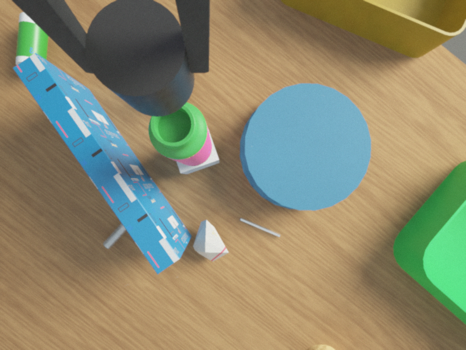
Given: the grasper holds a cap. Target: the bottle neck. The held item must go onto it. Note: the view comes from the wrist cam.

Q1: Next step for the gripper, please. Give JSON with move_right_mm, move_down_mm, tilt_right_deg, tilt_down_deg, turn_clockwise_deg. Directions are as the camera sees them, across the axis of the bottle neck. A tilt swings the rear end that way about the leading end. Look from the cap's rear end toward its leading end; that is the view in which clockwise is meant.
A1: {"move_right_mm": -0.8, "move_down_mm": 9.6, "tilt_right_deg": 0, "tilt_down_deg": 0, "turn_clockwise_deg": 0}
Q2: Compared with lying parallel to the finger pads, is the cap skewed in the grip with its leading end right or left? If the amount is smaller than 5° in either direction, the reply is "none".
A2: none
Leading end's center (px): (157, 79)
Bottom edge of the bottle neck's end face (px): (172, 145)
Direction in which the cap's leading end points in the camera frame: [-0.02, 0.00, 1.00]
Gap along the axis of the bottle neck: 37.1 mm
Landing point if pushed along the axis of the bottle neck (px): (174, 105)
